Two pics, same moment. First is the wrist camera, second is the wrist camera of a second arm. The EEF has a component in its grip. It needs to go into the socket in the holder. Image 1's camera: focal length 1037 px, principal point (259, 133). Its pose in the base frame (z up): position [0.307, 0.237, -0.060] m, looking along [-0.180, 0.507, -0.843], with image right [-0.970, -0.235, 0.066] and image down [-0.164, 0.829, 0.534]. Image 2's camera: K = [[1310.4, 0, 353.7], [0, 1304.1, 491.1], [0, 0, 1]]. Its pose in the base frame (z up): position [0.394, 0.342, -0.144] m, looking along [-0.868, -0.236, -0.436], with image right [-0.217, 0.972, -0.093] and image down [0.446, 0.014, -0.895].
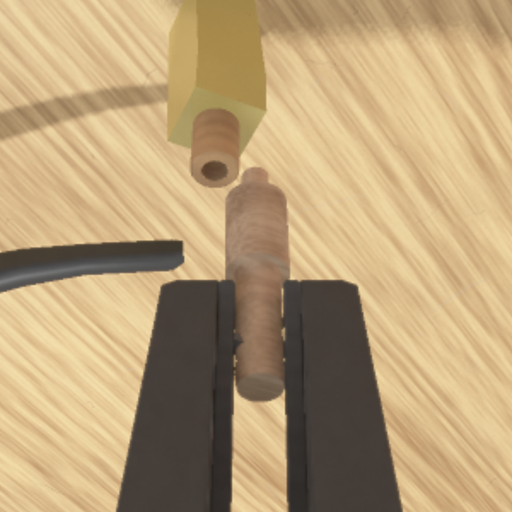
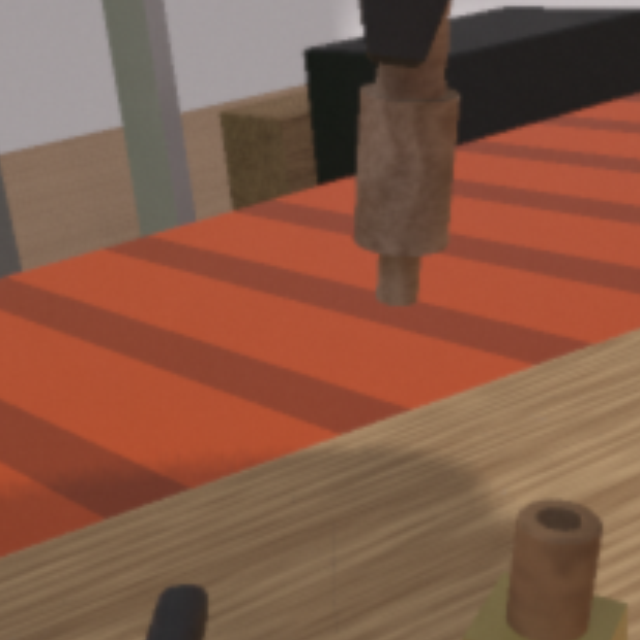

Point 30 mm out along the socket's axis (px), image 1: (209, 310)
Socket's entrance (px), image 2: (560, 518)
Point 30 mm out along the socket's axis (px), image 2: (599, 212)
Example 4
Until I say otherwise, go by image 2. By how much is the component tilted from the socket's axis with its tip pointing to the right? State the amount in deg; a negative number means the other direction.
-0.4
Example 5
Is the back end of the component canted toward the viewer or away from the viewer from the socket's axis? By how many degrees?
0.7° away
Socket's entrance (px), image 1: (214, 171)
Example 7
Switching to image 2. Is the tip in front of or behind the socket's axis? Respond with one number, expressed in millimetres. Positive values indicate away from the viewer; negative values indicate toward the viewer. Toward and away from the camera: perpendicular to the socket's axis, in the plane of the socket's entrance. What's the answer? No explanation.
+4.3
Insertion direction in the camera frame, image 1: [-0.01, -0.64, 0.77]
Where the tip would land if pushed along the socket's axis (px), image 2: (387, 481)
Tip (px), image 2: (397, 299)
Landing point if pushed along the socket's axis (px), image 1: (254, 93)
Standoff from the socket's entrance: 19.3 mm
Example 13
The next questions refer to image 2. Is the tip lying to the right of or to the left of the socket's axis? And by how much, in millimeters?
17.0 mm left
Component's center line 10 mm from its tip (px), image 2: (403, 192)
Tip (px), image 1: (255, 176)
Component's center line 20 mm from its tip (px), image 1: (257, 282)
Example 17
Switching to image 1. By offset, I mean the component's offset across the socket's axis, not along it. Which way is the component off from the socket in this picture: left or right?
right
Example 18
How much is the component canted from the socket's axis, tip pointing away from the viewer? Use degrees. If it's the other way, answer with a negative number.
-0.5
